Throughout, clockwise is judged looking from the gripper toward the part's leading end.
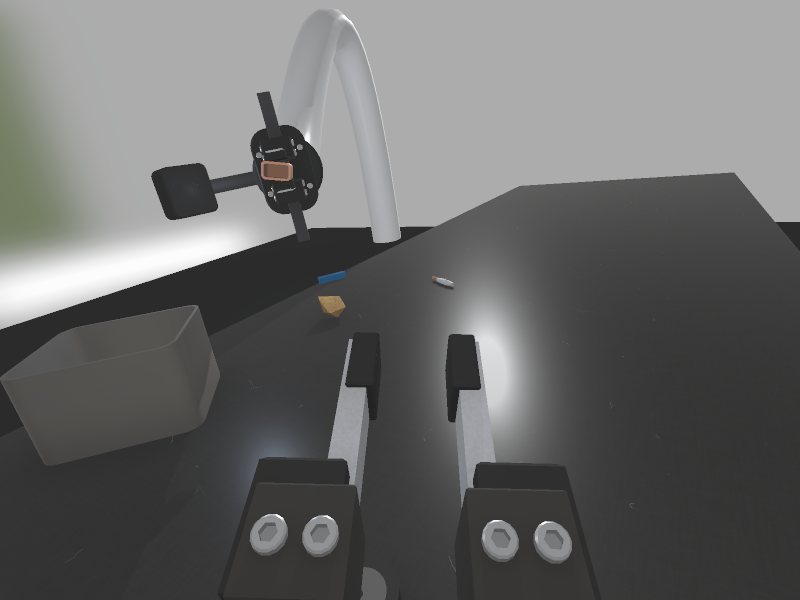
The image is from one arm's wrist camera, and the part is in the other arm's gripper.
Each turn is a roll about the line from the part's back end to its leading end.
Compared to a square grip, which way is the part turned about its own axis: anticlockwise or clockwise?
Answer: Anticlockwise
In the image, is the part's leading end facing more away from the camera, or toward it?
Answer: Toward
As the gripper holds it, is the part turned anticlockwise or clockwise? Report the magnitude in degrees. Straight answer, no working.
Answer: Anticlockwise, 16 degrees
